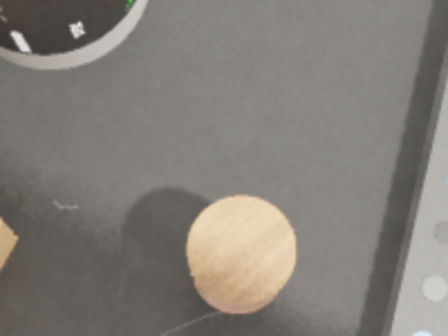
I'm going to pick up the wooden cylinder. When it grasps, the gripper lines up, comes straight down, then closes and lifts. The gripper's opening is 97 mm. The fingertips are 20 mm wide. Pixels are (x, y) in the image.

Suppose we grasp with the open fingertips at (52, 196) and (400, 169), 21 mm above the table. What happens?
A finger catches its edge, and pushes it aside.
